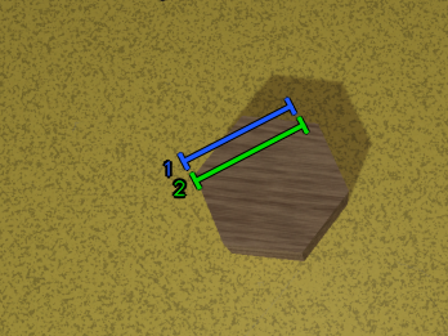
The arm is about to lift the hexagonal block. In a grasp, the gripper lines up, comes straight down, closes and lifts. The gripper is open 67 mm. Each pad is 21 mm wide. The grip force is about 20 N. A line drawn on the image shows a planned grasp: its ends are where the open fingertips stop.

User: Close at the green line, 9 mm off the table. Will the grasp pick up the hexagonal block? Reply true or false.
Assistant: false
